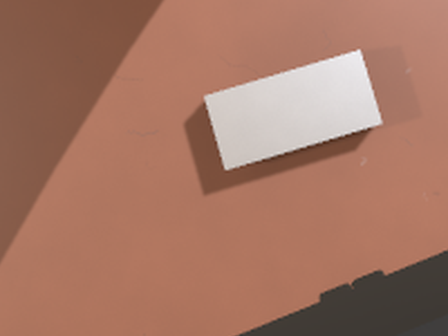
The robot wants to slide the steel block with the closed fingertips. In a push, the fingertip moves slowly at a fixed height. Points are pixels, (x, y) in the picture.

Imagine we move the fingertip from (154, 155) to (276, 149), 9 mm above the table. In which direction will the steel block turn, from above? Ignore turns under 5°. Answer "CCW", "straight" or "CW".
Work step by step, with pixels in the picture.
In the picture, it goes mostly right.
The center of mass is at (293, 109).
The push's line passes below the center of mass.
Pushing right, below the center of mass, turns it counterclockwise.
Answer: CCW
